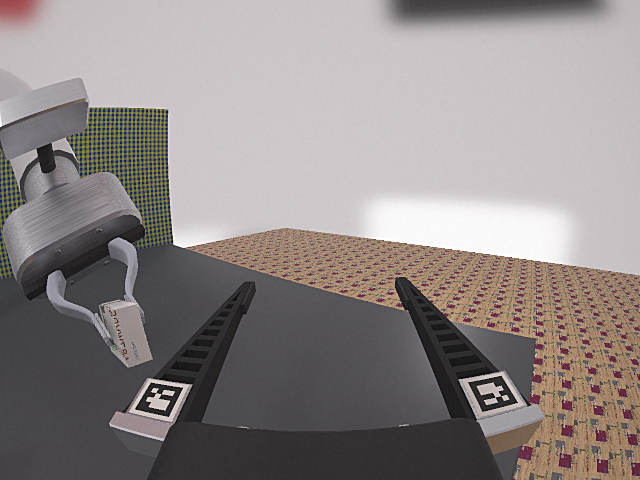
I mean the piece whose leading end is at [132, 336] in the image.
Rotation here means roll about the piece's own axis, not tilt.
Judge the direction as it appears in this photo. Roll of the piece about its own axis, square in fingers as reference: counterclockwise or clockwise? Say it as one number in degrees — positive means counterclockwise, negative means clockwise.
-17

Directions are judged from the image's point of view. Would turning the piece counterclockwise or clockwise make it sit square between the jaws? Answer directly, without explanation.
counterclockwise

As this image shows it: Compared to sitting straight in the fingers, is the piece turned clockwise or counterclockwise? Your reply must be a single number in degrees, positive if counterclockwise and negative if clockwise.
-17

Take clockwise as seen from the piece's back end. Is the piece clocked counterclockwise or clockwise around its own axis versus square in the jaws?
counterclockwise
